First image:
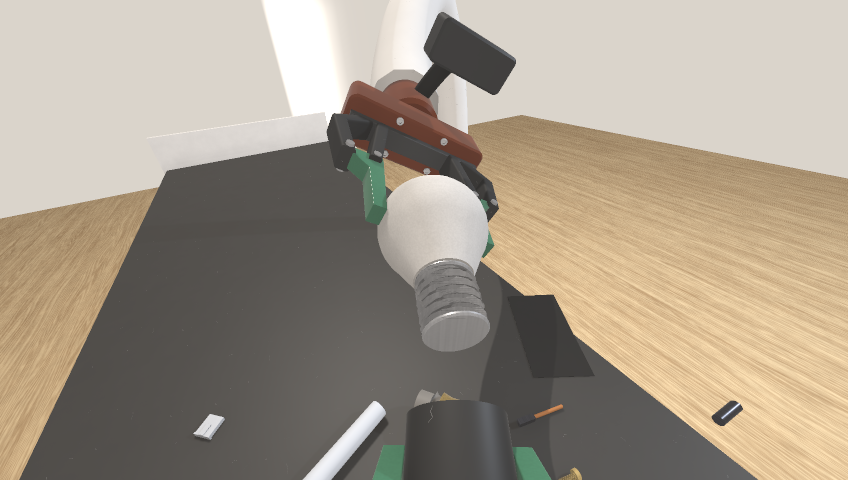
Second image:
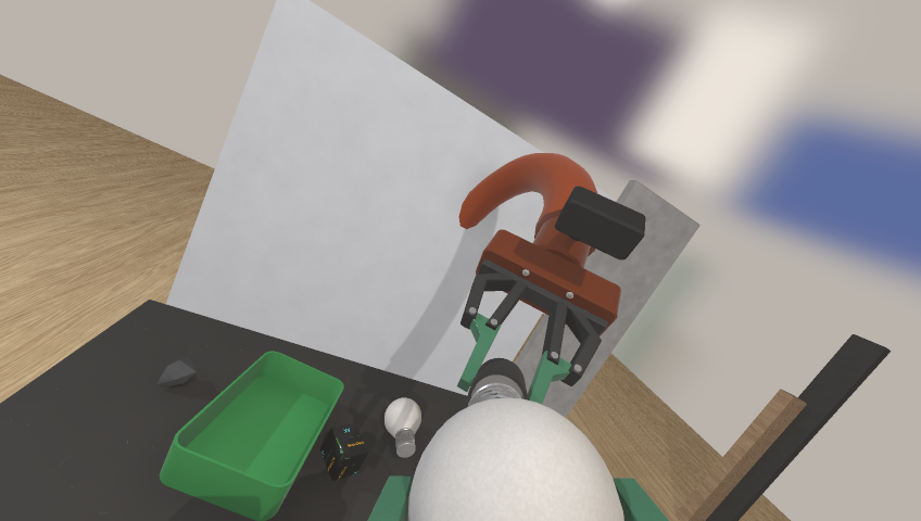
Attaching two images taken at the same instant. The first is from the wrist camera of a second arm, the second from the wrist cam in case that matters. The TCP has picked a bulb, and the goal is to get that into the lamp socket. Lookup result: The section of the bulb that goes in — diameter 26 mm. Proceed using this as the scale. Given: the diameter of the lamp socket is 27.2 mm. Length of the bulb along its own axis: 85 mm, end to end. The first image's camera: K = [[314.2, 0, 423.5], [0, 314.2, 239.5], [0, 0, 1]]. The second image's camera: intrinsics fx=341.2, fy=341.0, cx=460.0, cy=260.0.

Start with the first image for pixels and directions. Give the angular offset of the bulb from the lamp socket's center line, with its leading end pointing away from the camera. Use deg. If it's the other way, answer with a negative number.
-2.2
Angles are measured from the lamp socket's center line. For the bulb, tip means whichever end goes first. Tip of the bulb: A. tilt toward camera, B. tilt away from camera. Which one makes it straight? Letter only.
B
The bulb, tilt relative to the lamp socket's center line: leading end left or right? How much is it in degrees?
Right, 8.5 degrees
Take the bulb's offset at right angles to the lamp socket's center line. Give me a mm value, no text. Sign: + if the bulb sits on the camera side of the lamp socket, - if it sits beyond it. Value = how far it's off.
3.6
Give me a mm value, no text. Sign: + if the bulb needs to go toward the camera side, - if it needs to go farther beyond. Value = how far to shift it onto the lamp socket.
-3.6
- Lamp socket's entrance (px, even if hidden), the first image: (456, 417)
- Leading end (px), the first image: (456, 334)
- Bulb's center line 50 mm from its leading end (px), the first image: (435, 241)
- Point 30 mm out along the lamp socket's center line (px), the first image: (451, 329)
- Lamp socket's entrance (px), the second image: (497, 402)
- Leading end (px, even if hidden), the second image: (496, 410)
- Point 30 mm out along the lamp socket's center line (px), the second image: (495, 423)
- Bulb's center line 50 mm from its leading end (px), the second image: (508, 487)
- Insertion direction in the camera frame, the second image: [0.14, 0.11, 0.98]
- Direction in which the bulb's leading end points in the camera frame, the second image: [0.04, 0.00, 1.00]
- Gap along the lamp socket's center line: 25.7 mm
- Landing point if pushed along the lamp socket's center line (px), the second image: (498, 394)
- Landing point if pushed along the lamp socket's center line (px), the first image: (461, 413)
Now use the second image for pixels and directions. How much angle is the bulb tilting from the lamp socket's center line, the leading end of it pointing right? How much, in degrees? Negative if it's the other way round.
-6.6
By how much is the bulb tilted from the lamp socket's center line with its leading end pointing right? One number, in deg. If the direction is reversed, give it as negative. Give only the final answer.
-6.6
